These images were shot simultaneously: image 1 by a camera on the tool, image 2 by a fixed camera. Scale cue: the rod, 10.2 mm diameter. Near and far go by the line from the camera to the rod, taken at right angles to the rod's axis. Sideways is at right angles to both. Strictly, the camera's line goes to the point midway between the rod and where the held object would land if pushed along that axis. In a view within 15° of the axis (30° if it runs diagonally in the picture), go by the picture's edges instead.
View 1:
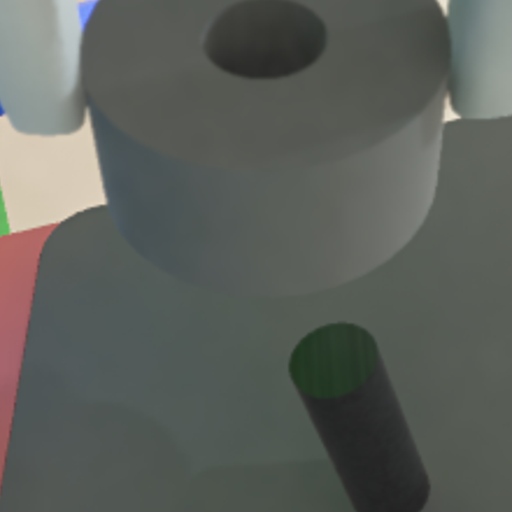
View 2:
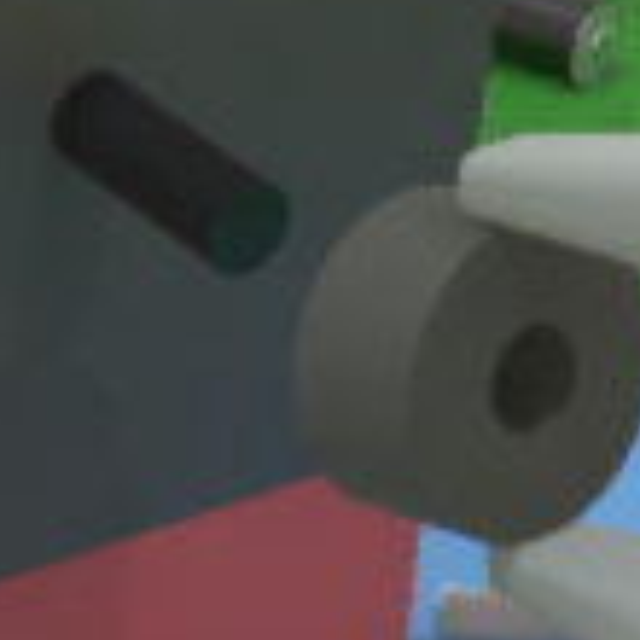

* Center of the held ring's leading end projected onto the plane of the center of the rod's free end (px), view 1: (344, 346)
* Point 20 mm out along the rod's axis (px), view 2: (374, 320)
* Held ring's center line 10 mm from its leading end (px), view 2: (489, 368)
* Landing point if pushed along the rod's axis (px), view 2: (238, 221)
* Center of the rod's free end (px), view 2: (249, 230)
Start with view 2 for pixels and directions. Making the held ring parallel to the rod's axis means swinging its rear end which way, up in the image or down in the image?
Down
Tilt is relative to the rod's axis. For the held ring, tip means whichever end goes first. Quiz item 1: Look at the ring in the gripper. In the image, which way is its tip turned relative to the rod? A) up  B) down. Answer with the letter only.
B
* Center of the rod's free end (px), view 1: (333, 359)
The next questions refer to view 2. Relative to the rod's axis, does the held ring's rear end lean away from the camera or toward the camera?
Toward
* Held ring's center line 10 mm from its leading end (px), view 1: (266, 88)
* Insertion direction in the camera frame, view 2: [-0.51, -0.50, 0.70]
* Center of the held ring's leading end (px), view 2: (416, 348)
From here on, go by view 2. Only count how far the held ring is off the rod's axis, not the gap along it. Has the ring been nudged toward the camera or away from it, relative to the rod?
Toward it
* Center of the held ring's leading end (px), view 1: (269, 167)
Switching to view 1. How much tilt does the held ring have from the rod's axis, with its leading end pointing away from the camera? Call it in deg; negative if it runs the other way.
+8
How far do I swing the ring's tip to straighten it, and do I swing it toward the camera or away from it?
8°, toward the camera
